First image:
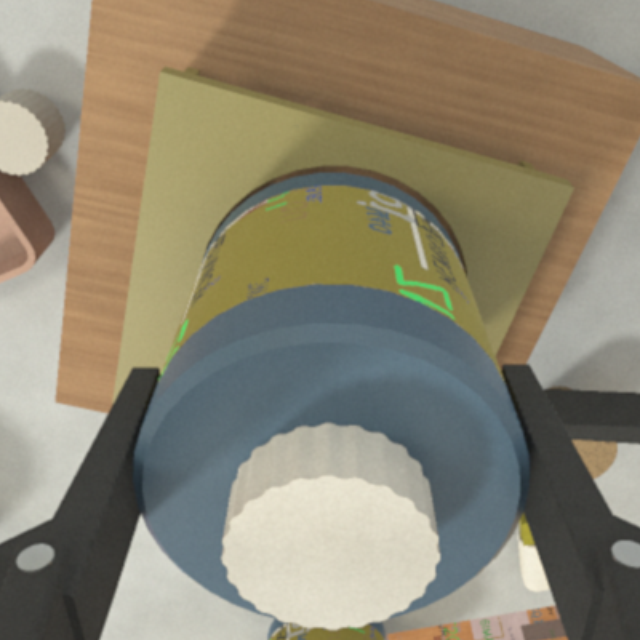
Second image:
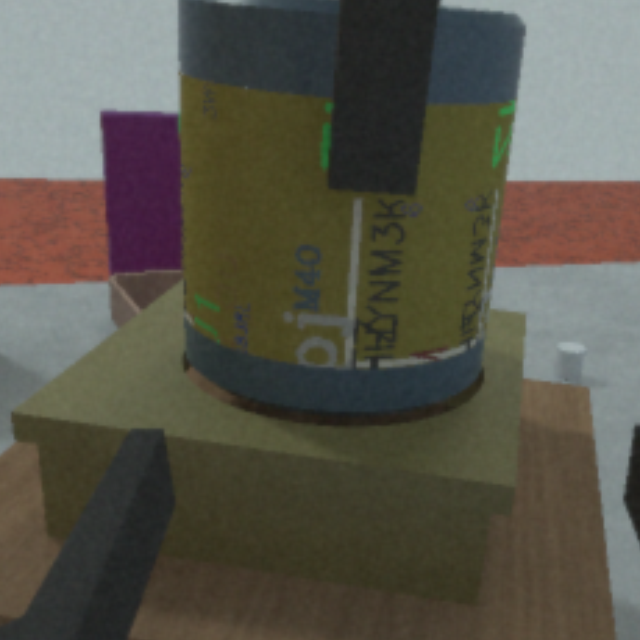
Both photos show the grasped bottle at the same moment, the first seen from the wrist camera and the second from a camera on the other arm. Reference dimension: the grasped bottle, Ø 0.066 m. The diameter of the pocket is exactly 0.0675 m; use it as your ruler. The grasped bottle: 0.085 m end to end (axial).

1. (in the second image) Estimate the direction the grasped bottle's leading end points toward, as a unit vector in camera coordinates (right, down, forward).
[-0.08, 0.90, 0.43]

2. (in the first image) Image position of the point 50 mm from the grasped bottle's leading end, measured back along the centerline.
(330, 418)

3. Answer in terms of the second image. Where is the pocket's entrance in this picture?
(335, 359)

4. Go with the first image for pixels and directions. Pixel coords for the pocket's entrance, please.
(333, 297)

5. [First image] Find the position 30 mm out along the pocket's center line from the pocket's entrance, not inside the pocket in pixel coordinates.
(334, 361)

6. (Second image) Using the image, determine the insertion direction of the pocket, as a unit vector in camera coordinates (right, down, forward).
[-0.08, 0.90, 0.43]

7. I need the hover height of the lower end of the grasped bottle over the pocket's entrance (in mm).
0.4 mm

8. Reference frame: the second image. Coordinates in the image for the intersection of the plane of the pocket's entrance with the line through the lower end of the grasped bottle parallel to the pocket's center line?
(334, 358)

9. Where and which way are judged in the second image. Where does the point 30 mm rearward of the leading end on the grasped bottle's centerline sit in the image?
(342, 225)

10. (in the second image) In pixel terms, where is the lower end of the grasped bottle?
(334, 357)

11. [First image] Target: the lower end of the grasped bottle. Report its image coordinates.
(331, 298)

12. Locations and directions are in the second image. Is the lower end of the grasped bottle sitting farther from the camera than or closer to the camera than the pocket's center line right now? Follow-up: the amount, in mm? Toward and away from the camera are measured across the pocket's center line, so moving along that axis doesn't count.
Farther, 0.5 mm

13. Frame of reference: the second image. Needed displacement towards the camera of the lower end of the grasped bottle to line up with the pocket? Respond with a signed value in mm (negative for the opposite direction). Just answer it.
0.5

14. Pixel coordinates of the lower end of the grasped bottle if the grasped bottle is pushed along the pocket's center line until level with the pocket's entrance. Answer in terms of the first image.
(331, 298)

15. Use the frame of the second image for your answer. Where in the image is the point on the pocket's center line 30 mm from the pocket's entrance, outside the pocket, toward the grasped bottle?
(342, 228)
